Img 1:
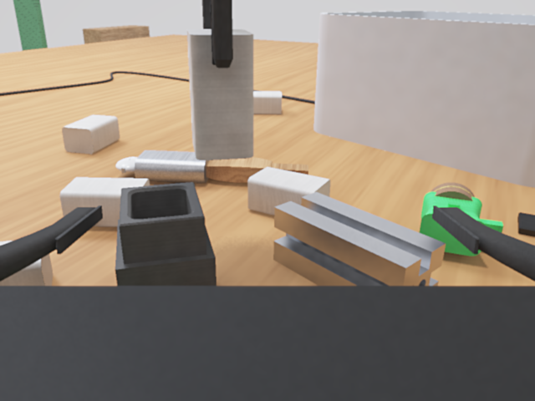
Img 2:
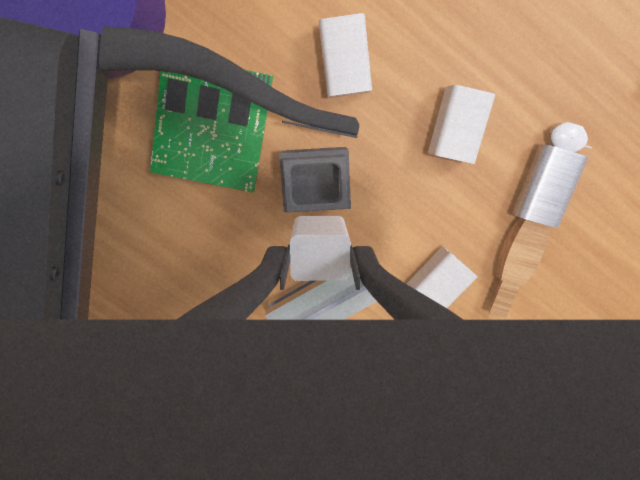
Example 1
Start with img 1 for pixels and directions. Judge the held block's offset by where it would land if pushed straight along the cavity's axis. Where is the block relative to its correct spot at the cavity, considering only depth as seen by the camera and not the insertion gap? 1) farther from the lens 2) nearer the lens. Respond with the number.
1
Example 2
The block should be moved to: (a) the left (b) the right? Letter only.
a
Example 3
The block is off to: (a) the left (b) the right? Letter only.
b
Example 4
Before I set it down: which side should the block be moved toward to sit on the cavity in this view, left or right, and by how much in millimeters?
Left, 16.9 millimeters
